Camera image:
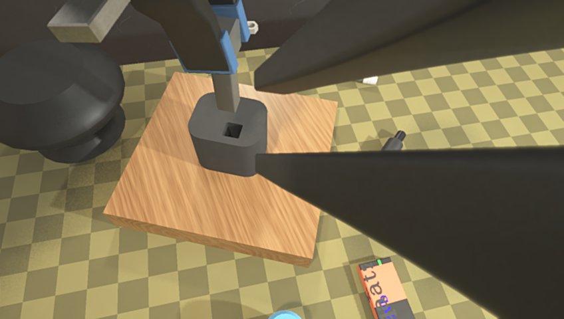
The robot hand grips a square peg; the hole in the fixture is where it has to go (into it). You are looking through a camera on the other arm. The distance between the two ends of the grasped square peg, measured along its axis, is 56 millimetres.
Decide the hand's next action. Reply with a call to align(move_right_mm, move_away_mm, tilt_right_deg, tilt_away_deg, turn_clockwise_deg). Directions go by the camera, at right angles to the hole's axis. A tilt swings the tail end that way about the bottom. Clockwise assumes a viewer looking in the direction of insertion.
align(0.0, 0.1, 0, 0, 0)
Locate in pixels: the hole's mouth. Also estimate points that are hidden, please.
[232, 130]
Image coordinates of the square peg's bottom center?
[228, 104]
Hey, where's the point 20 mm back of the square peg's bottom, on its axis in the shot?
[225, 80]
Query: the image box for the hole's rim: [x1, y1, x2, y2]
[221, 121, 243, 138]
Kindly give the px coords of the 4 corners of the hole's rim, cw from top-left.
[226, 121], [243, 125], [238, 138], [221, 135]
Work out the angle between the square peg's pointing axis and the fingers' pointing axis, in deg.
11°
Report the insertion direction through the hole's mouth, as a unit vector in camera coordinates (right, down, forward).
[-0.04, 0.51, 0.86]
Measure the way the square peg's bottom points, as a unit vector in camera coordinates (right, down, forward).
[-0.04, 0.51, 0.86]
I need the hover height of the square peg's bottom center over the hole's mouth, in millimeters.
26.7 mm
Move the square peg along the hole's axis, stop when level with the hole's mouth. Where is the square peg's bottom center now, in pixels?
[232, 130]
